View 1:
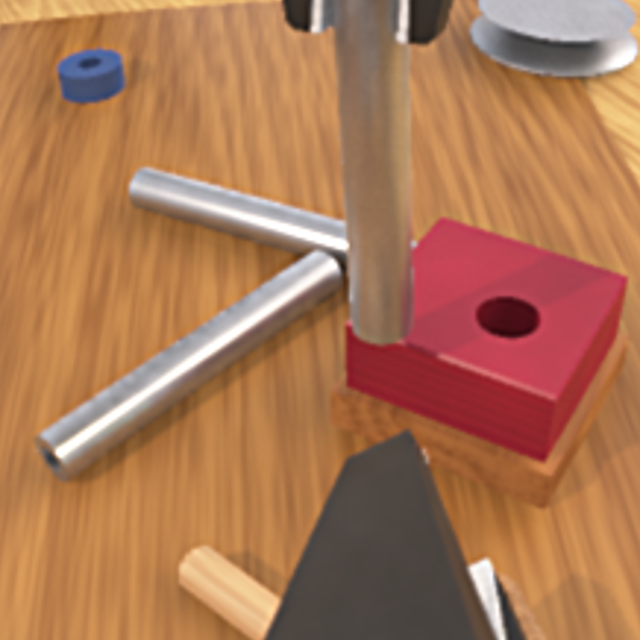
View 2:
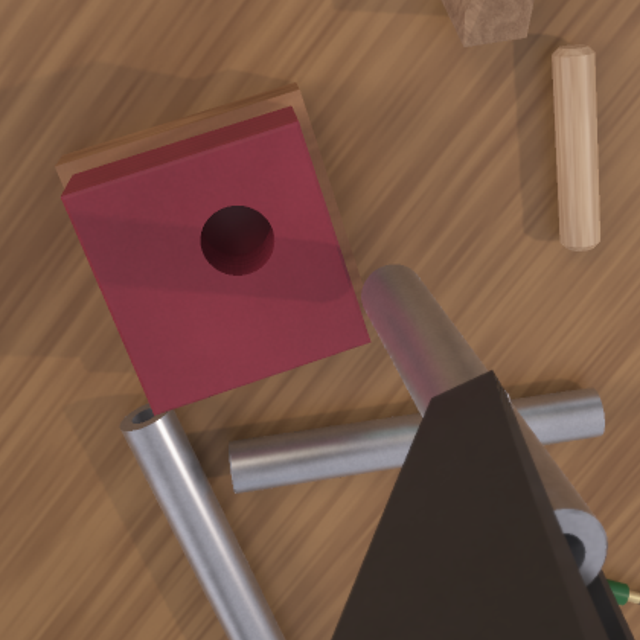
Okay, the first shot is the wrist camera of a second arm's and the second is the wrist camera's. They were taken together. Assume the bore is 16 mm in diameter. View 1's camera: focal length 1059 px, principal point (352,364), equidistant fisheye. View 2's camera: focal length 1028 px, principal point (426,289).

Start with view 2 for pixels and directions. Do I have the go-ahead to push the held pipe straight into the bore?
Not yet. Tilt the held pipe's tail end 3 degrees left, pivoting on its tip. Shift the held pipe 28.8 mm left and 18.5 mm closer to the camera. Then push it straight in.
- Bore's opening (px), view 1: (508,316)
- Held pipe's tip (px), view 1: (382,323)
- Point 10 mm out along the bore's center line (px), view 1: (511,284)
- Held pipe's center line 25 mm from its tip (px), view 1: (379,233)
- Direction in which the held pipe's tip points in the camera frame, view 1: [0.05, 0.72, 0.69]
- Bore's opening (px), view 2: (237,240)
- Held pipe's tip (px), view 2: (392,294)
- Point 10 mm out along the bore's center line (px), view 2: (238,254)
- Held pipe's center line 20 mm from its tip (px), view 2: (413,327)
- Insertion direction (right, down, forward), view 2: [-0.19, -0.33, 0.93]
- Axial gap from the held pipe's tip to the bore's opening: 10.6 mm
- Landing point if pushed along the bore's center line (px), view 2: (384,278)
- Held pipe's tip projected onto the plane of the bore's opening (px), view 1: (382,358)
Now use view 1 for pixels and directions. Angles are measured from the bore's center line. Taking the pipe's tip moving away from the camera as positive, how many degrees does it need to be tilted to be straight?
-2°
